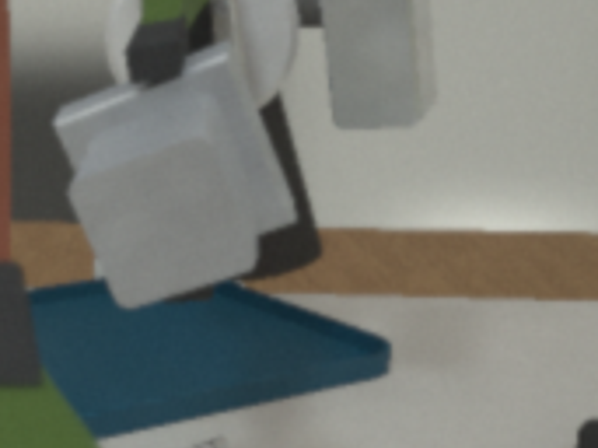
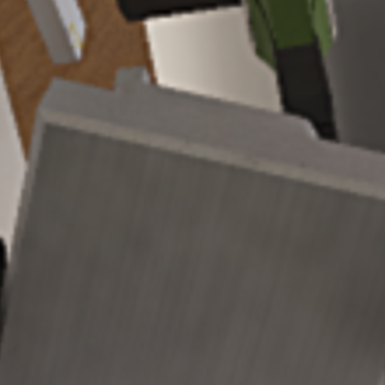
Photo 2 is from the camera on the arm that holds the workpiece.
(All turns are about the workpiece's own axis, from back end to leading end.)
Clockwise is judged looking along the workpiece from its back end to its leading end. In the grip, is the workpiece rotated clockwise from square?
yes
